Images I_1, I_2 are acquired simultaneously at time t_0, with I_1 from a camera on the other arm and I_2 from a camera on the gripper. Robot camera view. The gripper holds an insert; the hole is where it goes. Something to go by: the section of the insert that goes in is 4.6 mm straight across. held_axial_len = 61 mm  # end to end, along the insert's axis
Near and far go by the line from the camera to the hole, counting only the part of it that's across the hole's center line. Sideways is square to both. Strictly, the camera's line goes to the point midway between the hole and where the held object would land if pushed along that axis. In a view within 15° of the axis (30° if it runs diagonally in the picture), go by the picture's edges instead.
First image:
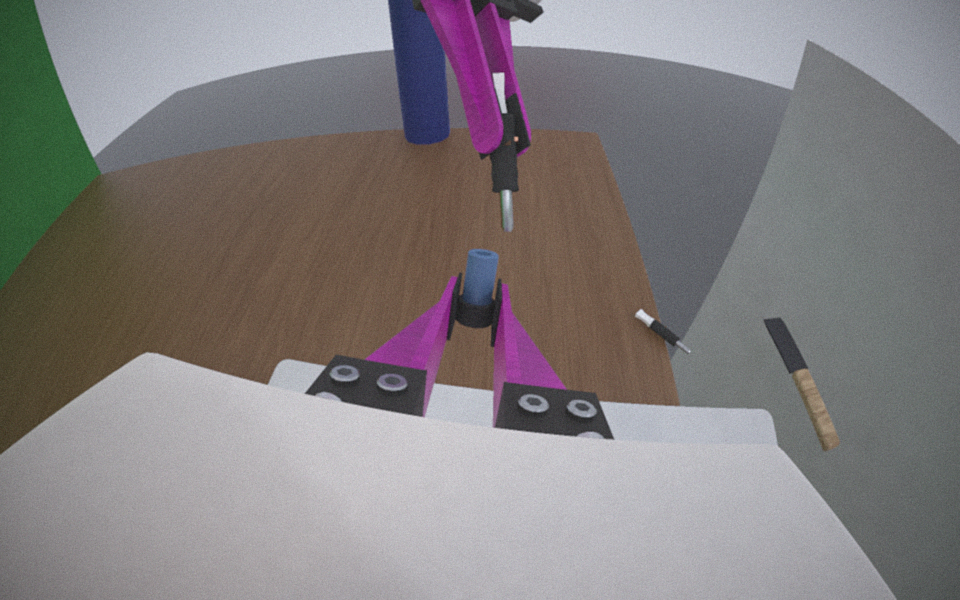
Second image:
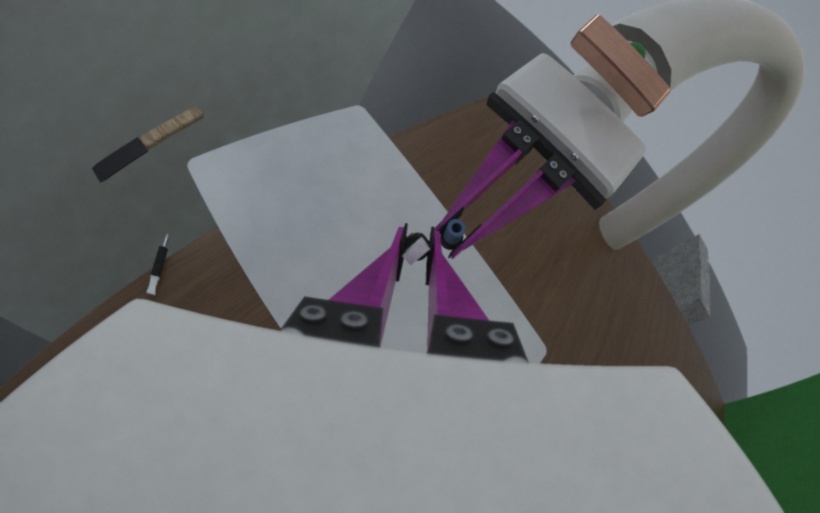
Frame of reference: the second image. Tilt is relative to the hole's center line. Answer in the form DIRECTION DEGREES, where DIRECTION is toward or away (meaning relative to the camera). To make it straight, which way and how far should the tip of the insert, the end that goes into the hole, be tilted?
toward 18

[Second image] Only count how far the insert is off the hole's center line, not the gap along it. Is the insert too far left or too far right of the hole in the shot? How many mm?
Left, 16 mm

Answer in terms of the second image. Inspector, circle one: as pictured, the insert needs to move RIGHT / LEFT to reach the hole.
Right

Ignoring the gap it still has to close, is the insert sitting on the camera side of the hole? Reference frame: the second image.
Yes
